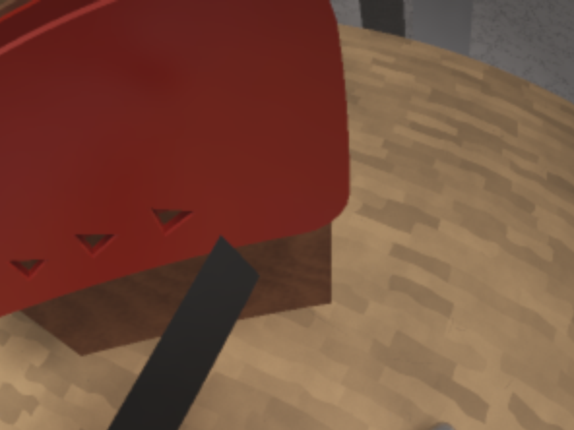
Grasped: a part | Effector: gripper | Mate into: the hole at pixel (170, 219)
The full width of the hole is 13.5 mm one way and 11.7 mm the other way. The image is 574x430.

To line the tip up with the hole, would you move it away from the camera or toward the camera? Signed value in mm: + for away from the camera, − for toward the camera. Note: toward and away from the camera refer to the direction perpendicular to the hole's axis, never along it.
29
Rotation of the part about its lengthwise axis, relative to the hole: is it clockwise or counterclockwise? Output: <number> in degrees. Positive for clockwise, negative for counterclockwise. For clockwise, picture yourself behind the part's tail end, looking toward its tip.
26
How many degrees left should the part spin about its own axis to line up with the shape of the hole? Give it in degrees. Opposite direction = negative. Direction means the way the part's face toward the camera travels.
26
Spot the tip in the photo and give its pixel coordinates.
(229, 258)
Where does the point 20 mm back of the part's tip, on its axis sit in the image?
(190, 328)
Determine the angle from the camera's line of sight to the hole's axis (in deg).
48°
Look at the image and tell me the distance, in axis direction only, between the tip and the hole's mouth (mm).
40 mm
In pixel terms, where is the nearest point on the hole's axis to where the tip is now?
(188, 325)
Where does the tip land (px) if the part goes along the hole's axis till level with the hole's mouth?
(198, 145)
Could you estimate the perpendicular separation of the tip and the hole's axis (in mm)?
32 mm
